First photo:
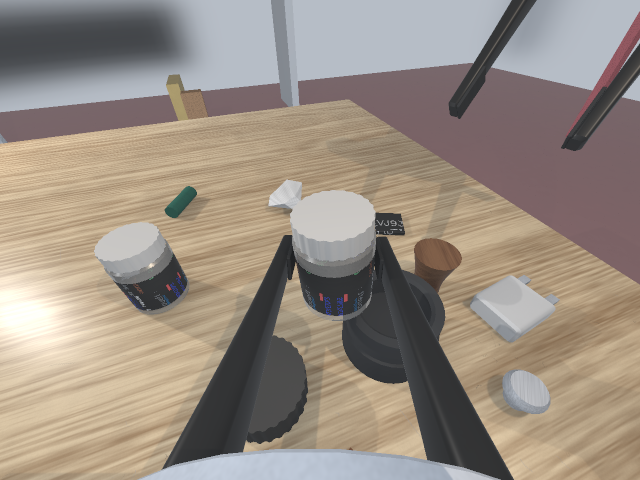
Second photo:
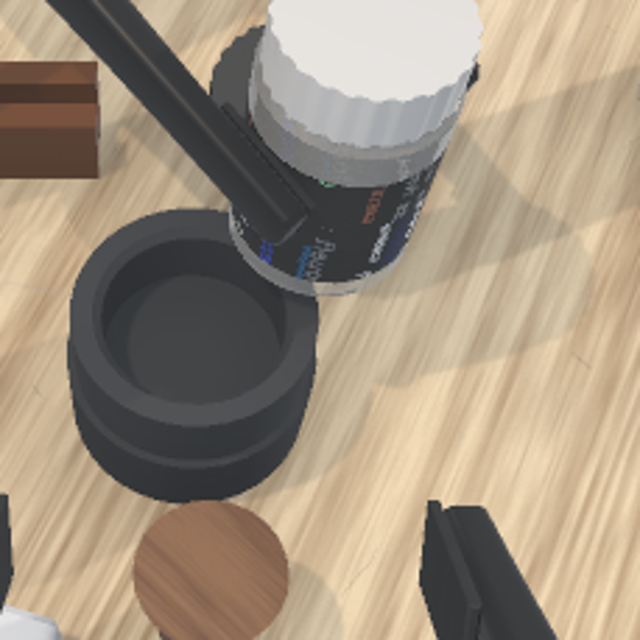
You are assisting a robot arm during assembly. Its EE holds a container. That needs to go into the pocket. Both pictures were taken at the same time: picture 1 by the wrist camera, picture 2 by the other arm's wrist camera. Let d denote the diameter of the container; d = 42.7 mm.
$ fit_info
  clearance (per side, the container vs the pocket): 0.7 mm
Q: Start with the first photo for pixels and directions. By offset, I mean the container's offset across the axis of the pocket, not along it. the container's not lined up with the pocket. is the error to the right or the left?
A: to the left

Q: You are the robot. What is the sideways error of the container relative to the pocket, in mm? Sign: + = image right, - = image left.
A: -36.1 mm

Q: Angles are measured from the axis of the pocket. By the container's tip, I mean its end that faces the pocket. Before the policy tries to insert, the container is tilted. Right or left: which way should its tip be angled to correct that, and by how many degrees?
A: Left, 3.4 degrees

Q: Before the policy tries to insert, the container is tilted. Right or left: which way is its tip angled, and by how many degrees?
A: Right, 3.4 degrees
